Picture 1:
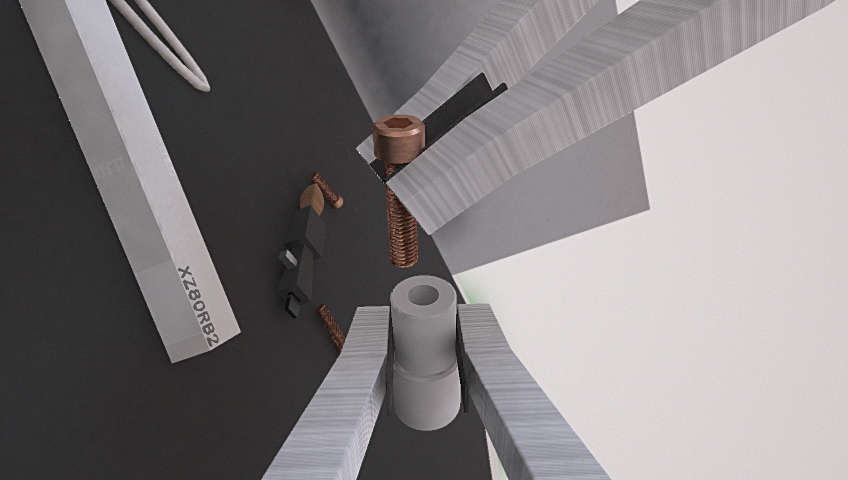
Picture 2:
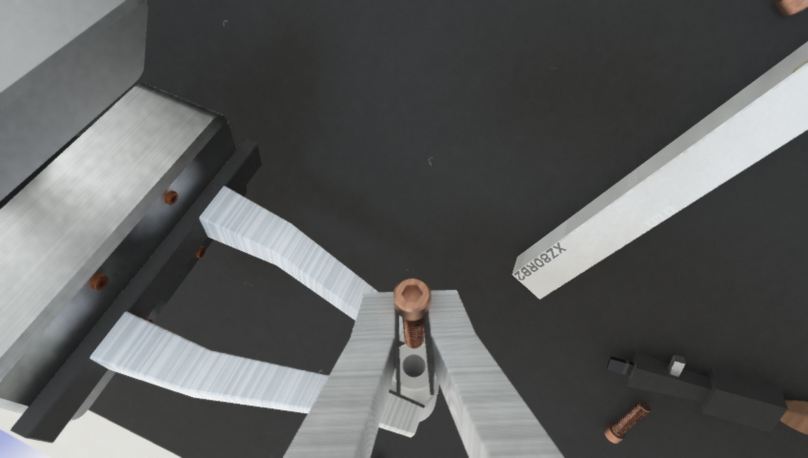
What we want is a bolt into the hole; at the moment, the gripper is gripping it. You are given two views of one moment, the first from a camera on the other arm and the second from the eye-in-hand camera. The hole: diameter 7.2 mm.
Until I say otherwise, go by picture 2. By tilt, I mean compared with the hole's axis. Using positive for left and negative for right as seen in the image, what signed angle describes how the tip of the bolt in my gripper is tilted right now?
-2°
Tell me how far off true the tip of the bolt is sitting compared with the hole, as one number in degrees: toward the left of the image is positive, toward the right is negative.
-2°
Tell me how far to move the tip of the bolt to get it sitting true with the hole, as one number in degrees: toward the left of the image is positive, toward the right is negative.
2°
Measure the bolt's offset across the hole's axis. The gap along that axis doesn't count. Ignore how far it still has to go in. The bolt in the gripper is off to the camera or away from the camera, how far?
Away from the camera, 4 mm.
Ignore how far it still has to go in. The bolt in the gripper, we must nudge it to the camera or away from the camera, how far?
To the camera, 4 mm.
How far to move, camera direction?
4 mm toward the camera.
